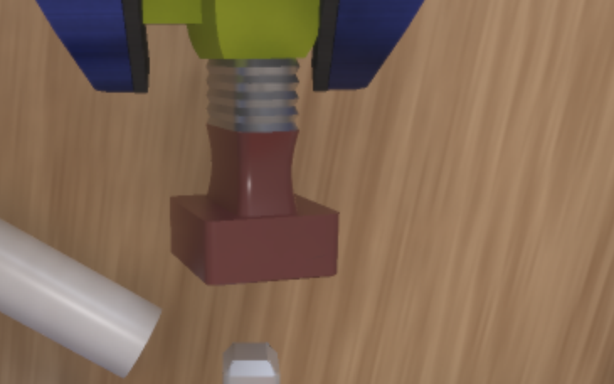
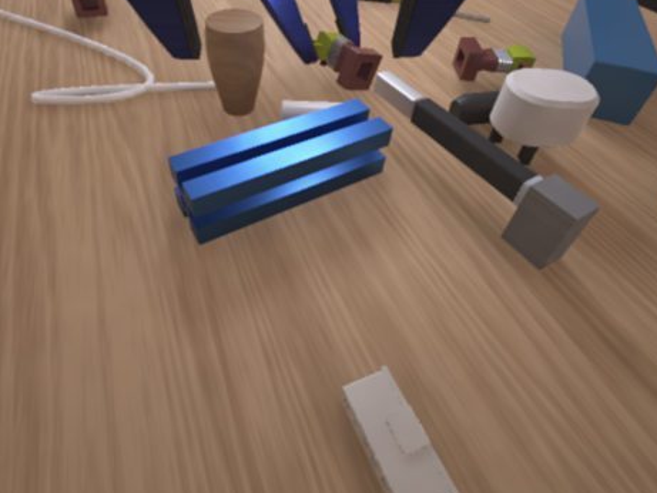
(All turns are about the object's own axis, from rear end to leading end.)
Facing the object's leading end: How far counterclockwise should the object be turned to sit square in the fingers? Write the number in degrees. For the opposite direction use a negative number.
17

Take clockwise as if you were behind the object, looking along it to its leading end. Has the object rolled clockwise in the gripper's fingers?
no
